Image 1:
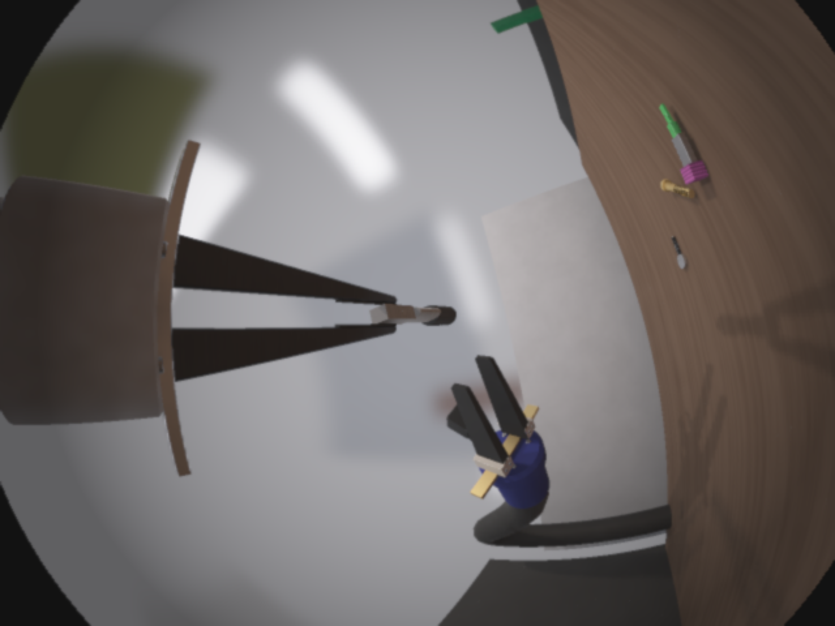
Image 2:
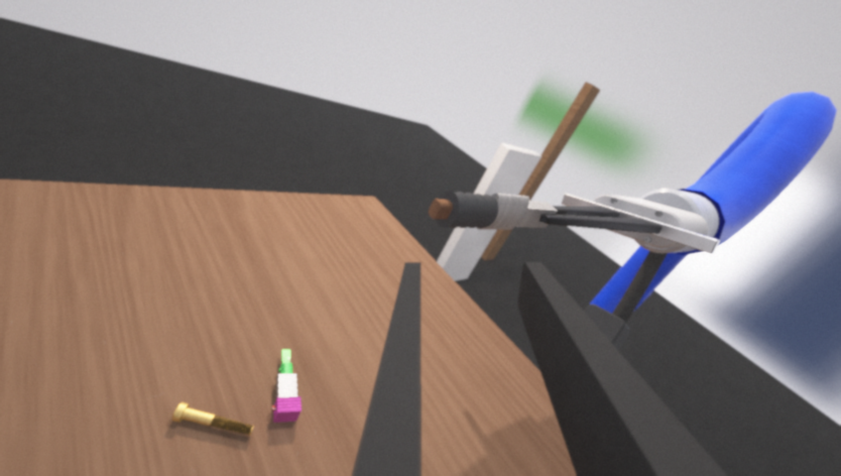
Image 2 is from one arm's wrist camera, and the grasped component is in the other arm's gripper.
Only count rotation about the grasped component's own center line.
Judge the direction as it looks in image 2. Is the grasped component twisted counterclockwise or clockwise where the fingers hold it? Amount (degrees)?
Clockwise, 18 deg
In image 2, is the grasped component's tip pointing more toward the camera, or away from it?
Toward
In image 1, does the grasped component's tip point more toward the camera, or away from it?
Away
